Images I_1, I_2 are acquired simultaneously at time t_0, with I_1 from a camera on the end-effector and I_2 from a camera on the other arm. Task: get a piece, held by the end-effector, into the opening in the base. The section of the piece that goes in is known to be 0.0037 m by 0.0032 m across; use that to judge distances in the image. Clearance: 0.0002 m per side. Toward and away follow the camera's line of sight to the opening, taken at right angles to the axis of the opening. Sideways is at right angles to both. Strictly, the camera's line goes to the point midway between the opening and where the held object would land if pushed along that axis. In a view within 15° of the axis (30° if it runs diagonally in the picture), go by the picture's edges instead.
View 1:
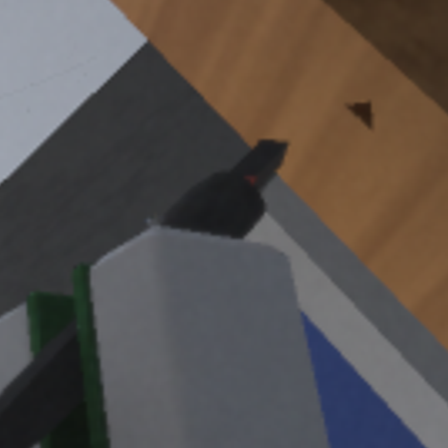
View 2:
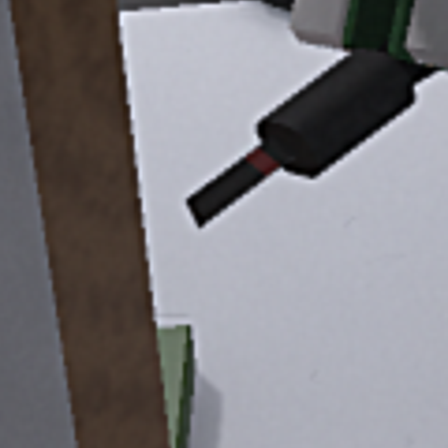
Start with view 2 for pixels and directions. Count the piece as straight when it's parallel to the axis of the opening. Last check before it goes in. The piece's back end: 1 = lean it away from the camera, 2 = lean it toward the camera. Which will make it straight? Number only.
1
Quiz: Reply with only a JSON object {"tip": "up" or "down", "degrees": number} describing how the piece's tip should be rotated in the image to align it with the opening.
{"tip": "up", "degrees": 2}
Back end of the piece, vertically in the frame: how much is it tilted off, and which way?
2°, up
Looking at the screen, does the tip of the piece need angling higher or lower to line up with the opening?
Higher
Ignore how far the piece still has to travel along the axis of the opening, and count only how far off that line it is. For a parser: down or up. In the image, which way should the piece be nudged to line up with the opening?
up
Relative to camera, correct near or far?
Far
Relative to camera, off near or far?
Near
